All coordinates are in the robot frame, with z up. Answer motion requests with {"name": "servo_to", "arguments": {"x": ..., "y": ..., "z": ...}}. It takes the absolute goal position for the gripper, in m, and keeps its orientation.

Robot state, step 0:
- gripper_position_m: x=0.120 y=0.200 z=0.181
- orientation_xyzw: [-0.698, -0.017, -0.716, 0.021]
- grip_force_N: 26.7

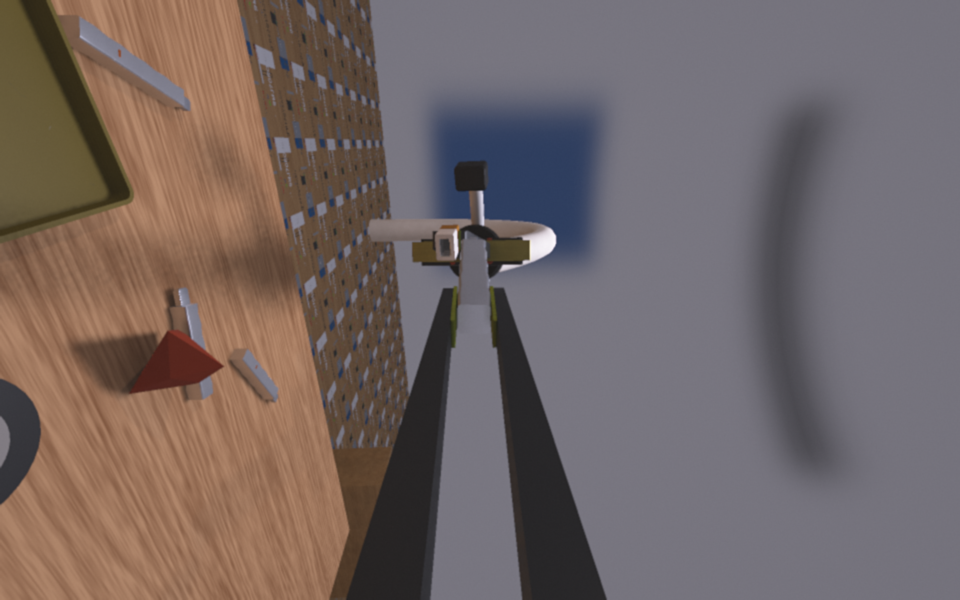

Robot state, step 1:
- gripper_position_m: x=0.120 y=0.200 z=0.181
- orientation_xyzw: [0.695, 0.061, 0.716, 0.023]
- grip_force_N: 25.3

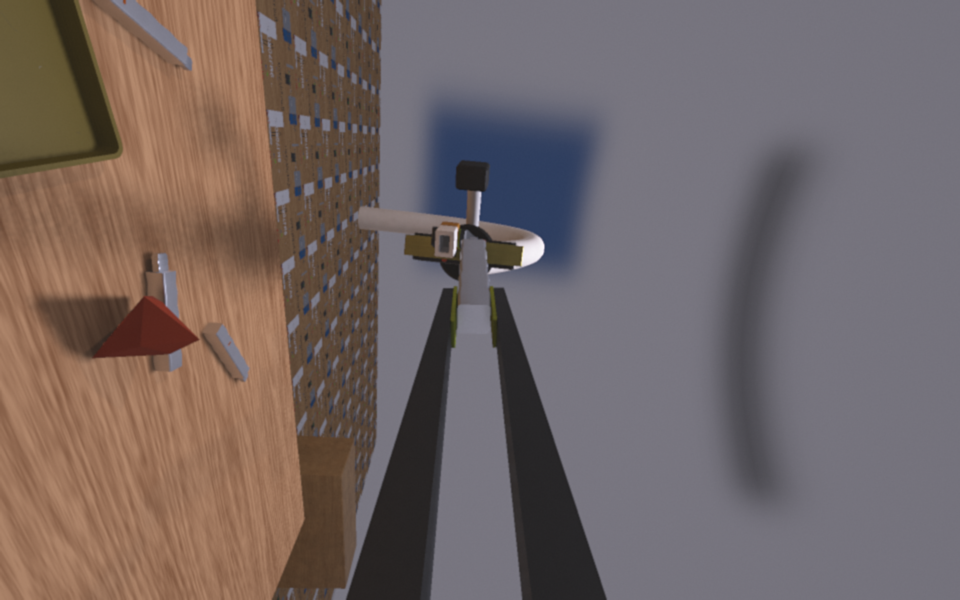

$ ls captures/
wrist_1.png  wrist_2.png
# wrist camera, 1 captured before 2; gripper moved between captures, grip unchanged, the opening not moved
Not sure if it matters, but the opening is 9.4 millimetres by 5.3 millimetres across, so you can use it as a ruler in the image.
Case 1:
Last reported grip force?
25.3 N

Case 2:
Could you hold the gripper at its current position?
{"name": "servo_to", "arguments": {"x": 0.120, "y": 0.200, "z": 0.181}}
